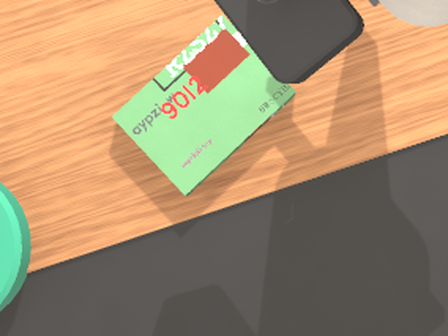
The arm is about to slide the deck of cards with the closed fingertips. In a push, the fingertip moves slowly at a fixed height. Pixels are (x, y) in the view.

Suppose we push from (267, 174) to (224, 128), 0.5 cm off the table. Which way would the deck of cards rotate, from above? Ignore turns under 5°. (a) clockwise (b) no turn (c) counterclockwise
b
